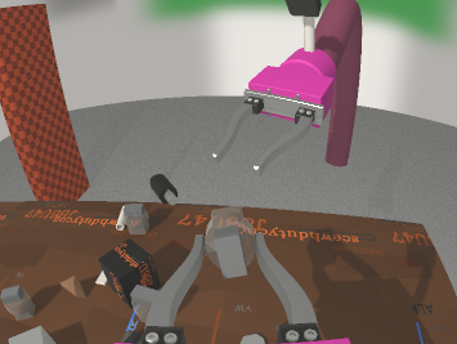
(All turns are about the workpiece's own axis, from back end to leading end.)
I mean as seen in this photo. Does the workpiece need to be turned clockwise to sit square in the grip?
Yes
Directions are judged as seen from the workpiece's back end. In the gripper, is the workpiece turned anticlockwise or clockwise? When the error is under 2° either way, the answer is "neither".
Anticlockwise
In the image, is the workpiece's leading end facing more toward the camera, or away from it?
Away
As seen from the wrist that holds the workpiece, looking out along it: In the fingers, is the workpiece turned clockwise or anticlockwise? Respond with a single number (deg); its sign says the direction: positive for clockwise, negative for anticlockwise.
-10
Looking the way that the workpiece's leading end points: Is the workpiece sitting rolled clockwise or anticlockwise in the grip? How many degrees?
10° anticlockwise
